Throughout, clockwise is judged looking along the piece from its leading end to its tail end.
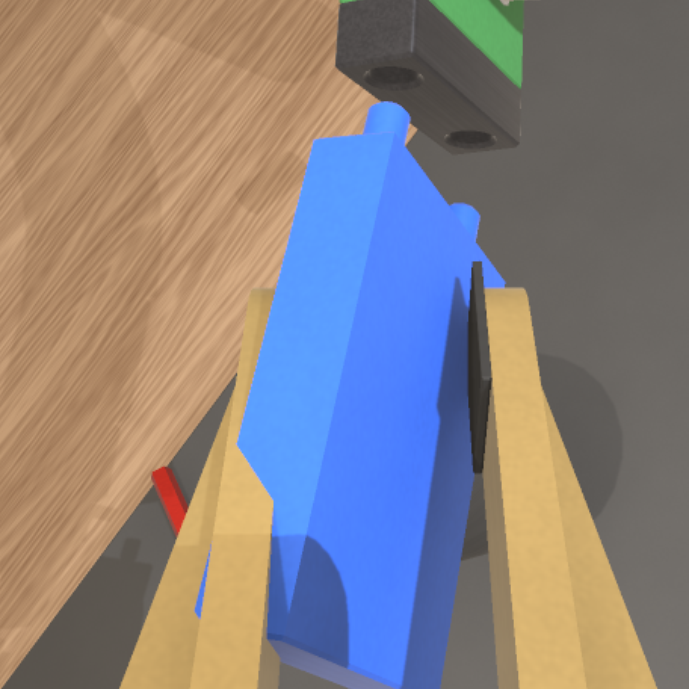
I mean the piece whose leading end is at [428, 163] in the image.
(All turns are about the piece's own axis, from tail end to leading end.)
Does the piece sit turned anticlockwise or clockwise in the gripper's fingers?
Clockwise
